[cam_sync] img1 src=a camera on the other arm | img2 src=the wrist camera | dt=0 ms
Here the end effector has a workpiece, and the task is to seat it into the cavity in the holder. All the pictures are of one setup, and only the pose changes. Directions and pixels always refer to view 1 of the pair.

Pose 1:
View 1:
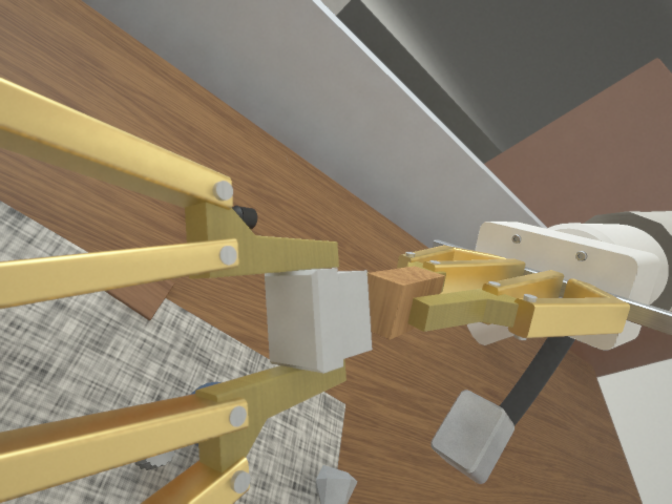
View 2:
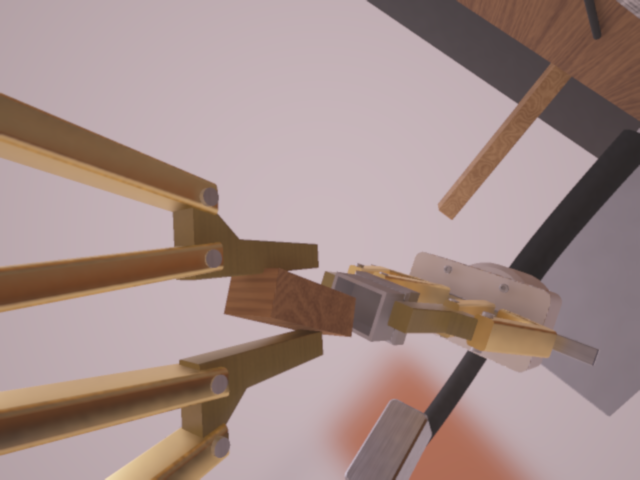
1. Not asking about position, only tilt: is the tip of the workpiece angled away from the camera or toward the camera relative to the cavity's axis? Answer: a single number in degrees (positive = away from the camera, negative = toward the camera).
-9

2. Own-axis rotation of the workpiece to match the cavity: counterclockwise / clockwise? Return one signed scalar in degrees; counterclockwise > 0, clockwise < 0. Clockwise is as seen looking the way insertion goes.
-19

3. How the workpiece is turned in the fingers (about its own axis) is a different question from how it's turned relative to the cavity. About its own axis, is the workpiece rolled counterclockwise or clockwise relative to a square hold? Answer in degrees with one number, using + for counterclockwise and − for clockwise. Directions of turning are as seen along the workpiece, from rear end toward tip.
0

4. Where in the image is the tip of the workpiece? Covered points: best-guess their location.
[378, 305]

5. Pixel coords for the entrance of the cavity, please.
[346, 309]

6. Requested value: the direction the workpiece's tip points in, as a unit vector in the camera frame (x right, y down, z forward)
[-0.54, 0.03, -0.84]

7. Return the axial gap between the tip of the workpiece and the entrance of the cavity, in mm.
11.4

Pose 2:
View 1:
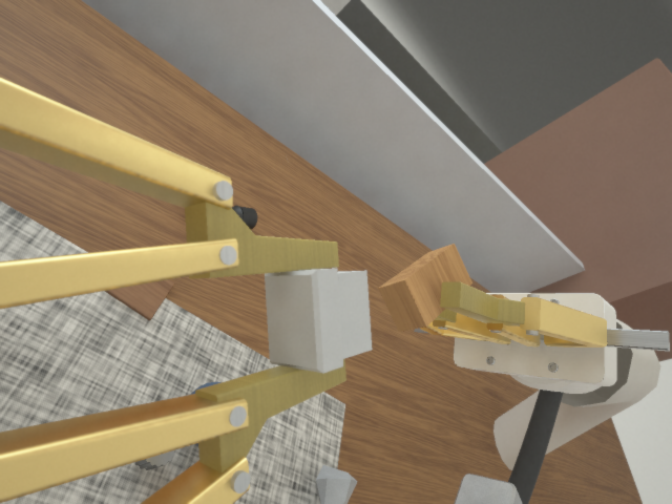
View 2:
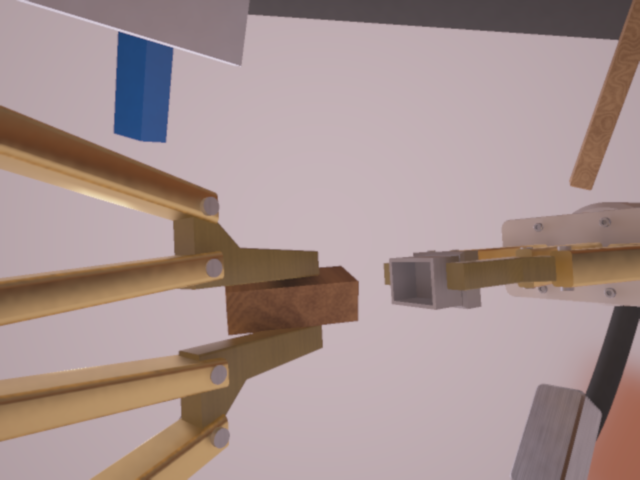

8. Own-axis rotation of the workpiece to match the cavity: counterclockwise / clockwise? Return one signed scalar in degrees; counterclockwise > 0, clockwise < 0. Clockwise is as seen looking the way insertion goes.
13

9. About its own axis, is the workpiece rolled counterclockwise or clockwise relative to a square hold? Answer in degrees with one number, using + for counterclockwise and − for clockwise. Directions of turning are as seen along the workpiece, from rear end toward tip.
-14

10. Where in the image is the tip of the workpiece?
[401, 306]

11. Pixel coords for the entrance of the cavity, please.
[346, 309]

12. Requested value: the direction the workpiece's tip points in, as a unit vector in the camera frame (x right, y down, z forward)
[-0.62, 0.33, -0.71]

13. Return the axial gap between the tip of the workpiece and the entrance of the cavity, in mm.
31.0

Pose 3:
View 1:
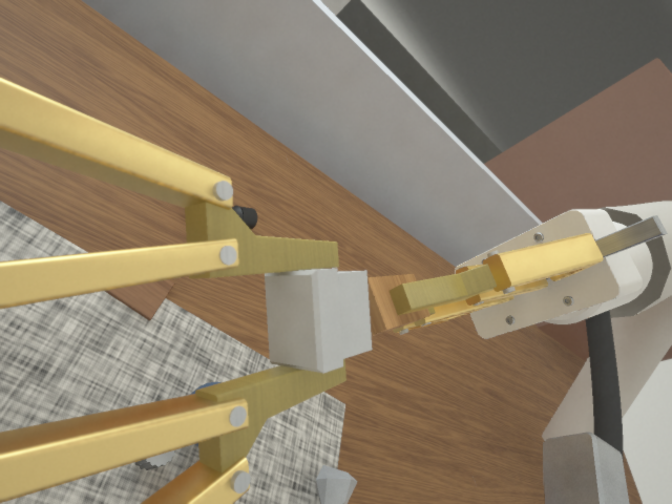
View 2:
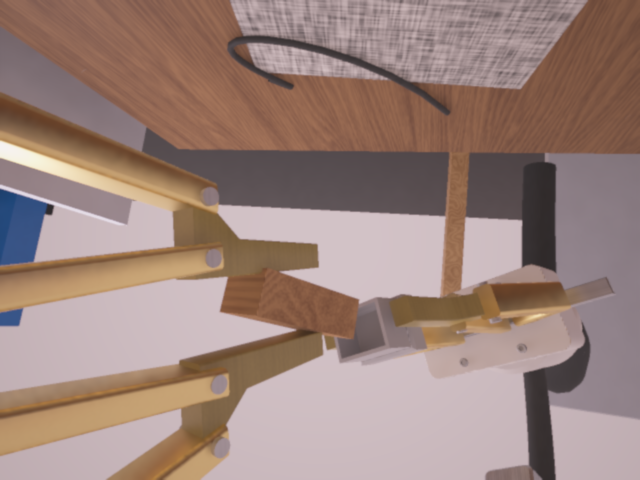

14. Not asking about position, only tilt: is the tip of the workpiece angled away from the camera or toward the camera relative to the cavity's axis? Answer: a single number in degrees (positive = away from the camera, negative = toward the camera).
-10

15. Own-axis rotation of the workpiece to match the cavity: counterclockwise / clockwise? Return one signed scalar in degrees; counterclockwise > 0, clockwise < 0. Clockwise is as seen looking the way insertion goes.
20

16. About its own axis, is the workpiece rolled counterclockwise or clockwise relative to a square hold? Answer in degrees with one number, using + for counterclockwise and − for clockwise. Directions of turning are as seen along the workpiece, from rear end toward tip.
1

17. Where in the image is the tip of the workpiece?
[361, 310]

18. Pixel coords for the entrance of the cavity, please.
[346, 309]

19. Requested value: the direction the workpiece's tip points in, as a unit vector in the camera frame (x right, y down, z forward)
[-0.54, -0.01, -0.84]

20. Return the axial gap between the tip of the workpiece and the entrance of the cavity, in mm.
13.0

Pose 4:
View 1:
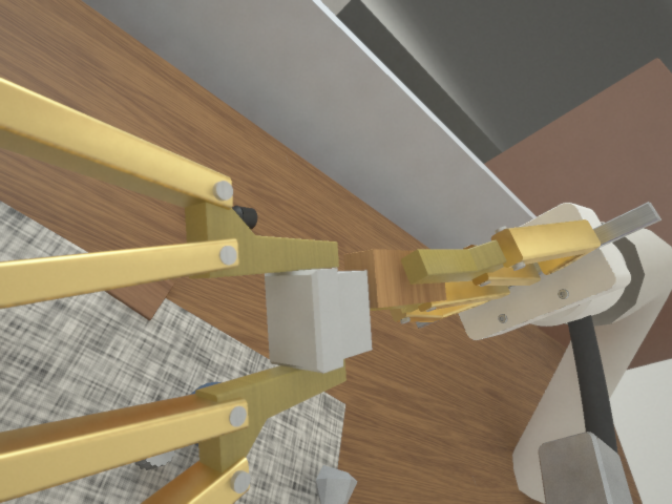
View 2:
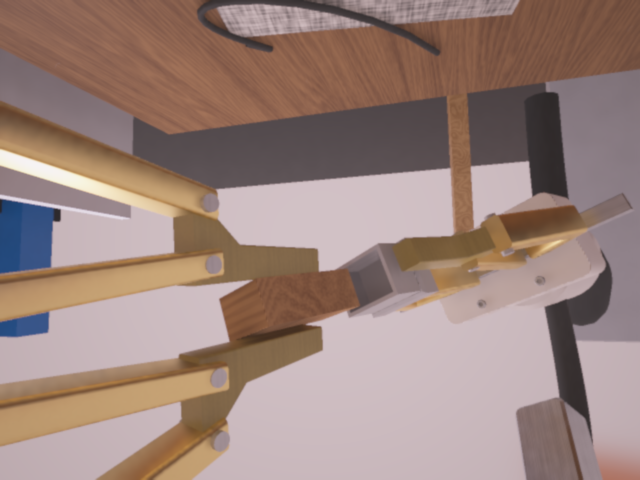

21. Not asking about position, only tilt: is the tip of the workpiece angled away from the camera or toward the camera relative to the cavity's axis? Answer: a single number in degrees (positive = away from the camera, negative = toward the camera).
2

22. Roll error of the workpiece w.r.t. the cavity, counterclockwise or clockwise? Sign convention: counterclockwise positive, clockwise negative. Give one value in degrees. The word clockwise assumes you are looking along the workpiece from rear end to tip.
-4

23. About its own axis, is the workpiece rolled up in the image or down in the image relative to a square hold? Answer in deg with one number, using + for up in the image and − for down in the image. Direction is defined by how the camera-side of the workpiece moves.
-19

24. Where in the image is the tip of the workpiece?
[360, 280]

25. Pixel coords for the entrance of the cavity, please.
[346, 309]

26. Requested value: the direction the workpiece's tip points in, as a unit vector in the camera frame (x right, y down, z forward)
[-0.70, -0.02, -0.71]

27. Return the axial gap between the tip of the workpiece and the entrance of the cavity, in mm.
6.8

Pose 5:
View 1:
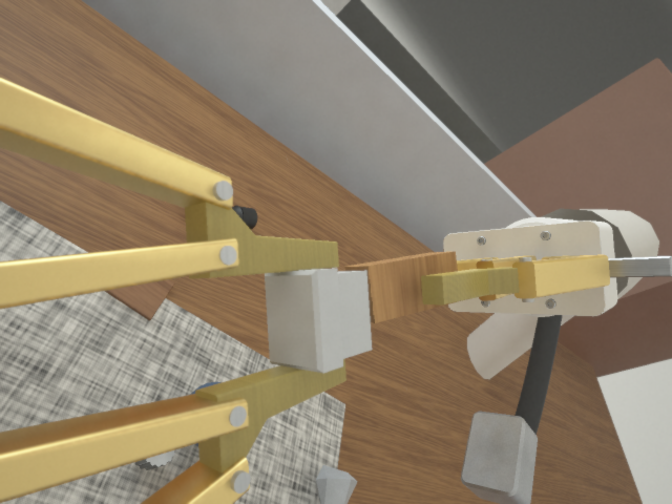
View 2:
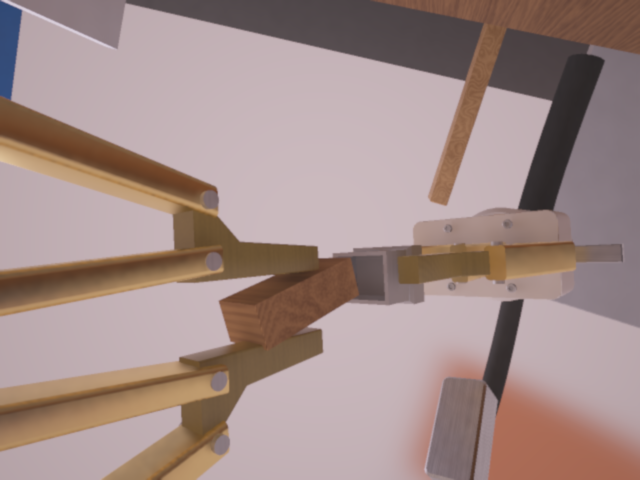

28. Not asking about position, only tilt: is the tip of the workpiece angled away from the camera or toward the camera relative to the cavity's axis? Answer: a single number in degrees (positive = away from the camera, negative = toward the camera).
16

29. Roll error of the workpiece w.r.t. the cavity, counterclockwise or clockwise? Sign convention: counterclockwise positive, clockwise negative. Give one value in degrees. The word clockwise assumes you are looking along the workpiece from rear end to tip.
0

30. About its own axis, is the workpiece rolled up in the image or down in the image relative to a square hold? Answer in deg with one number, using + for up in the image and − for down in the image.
1

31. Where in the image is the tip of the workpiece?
[359, 293]

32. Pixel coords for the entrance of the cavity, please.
[346, 309]

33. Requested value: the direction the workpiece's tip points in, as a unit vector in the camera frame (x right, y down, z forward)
[-0.84, 0.12, -0.54]

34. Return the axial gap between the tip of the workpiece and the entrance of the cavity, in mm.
8.9

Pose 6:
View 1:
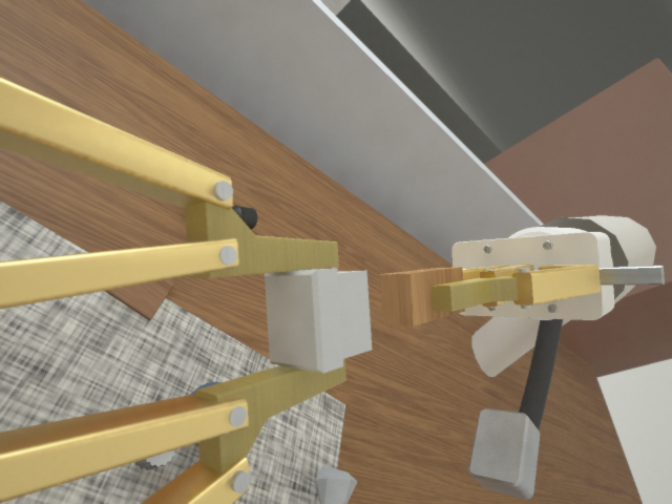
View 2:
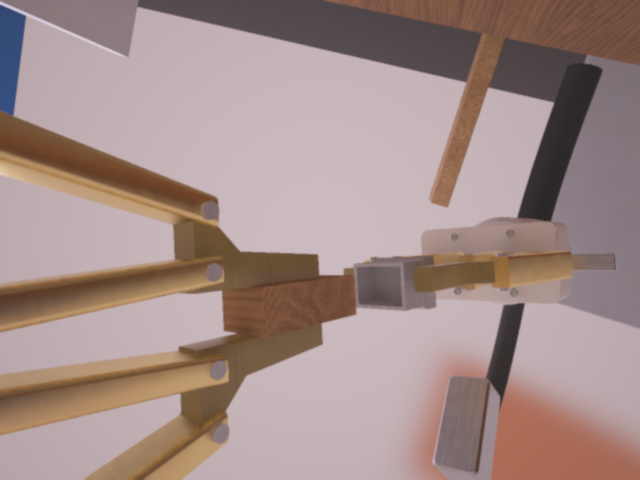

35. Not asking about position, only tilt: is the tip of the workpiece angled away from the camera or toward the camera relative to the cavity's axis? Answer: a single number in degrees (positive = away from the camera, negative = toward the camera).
0

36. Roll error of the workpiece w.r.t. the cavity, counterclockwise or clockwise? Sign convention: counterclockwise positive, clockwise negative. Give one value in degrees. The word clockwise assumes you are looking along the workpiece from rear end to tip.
0

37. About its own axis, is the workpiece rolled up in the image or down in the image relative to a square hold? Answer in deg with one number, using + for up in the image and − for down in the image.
0

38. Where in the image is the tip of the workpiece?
[396, 299]

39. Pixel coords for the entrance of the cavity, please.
[346, 309]

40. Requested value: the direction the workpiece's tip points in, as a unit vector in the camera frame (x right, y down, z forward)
[-0.67, 0.03, -0.74]

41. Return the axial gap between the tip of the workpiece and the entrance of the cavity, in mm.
28.0
